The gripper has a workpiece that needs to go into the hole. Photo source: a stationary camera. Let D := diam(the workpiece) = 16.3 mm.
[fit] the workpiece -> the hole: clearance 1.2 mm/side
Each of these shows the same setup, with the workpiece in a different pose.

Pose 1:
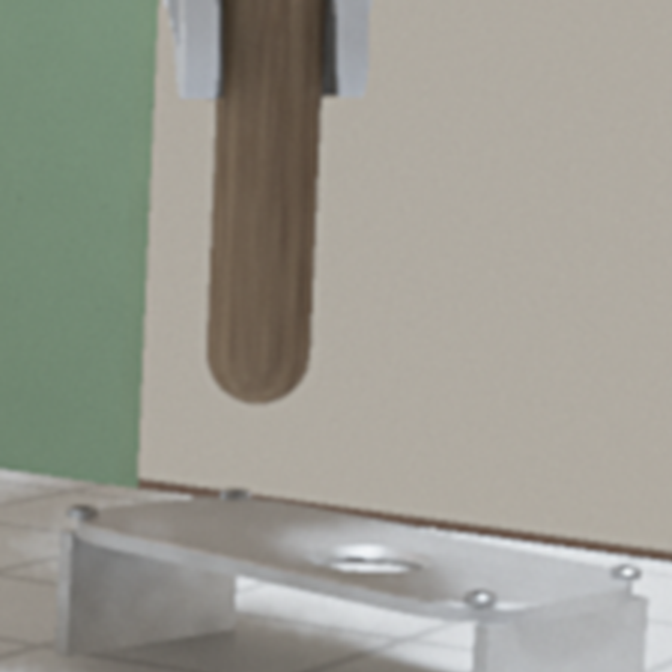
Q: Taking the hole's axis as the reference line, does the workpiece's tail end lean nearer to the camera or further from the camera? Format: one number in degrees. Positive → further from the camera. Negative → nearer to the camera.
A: +1
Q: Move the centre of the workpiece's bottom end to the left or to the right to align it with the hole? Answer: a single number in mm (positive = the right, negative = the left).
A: +19
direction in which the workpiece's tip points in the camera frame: [-0.05, 0.99, 0.09]

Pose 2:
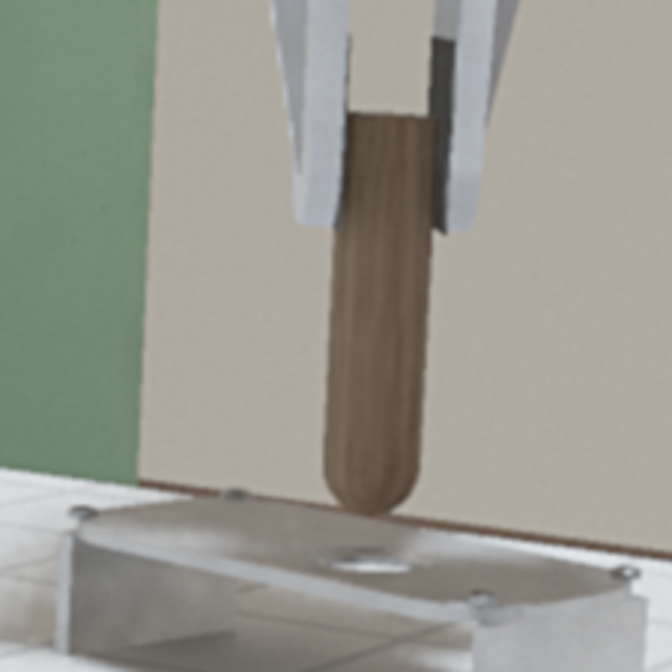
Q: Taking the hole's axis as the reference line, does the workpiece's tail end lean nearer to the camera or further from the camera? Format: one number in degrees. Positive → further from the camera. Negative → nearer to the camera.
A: -2
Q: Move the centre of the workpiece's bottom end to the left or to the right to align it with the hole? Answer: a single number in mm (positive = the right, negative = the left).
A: 0
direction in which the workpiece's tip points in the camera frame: [-0.06, 0.99, 0.14]

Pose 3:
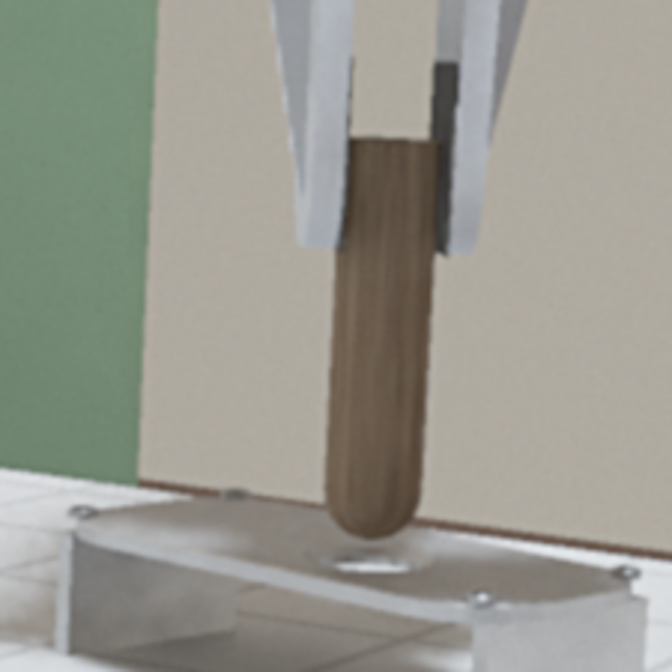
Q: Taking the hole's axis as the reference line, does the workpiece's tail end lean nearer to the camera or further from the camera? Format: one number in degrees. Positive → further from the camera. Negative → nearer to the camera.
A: 0
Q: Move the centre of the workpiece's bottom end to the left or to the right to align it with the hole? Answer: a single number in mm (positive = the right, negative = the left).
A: 0
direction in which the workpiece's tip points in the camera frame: [-0.06, 0.99, 0.10]

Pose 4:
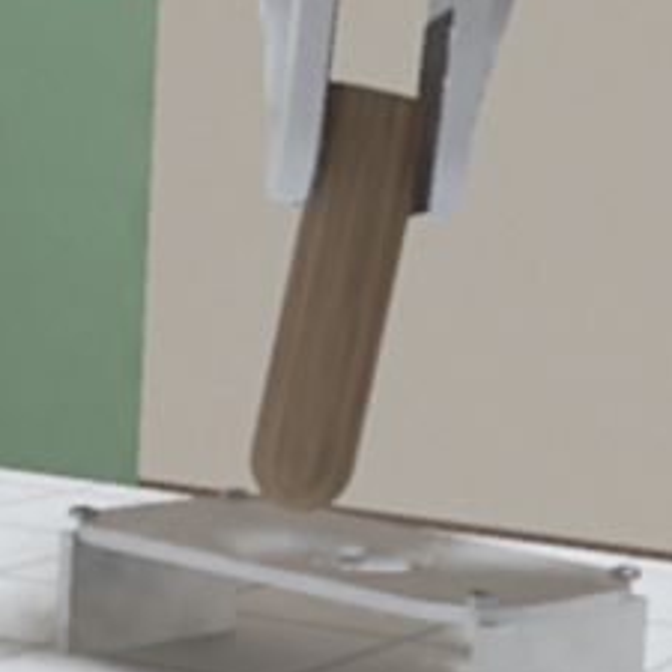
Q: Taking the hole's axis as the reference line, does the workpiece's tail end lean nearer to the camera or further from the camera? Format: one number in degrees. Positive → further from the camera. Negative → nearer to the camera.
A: +4
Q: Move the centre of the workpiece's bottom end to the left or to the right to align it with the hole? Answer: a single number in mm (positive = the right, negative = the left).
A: +13
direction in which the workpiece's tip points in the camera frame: [-0.21, 0.98, 0.02]
